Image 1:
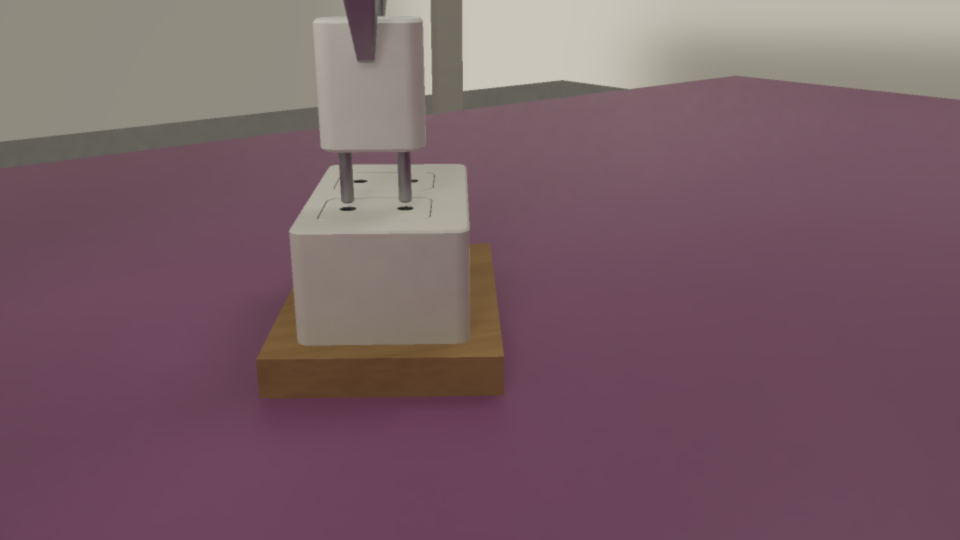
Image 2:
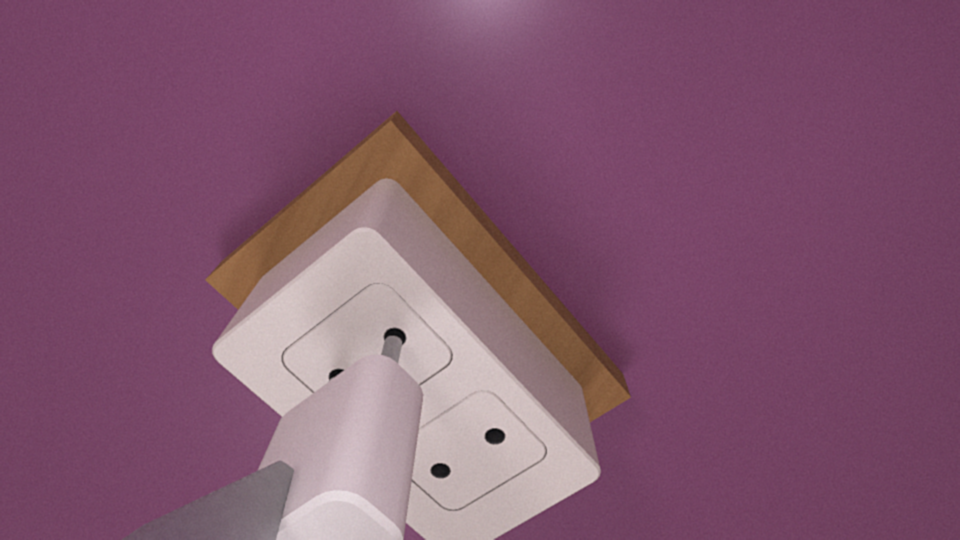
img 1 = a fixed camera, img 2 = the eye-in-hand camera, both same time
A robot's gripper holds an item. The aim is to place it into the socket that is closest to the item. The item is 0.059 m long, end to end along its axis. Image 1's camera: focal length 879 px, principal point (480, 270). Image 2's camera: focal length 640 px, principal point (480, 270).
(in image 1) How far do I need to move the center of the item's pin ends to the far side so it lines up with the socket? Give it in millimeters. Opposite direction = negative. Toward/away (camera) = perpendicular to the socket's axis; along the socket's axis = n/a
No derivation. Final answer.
+0.1

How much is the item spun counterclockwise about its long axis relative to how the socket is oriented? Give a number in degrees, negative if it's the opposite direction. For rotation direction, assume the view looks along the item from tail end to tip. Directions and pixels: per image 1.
0

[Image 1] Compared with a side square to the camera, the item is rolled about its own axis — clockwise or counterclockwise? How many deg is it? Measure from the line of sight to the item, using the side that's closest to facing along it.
clockwise, 5°
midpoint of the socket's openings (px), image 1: (376, 208)
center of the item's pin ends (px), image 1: (376, 201)
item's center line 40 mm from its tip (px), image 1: (371, 78)
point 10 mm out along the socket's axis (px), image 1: (375, 179)
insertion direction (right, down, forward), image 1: [0.00, 0.94, 0.33]
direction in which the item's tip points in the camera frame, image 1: [0.01, 0.94, 0.33]
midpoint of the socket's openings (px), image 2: (366, 358)
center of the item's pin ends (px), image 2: (364, 363)
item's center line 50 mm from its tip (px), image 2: (316, 523)
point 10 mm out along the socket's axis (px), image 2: (359, 381)
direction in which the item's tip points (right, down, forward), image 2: [0.01, -0.43, 0.90]
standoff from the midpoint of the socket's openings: 2.3 mm
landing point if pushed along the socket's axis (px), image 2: (366, 358)
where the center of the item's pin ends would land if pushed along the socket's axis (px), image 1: (376, 208)
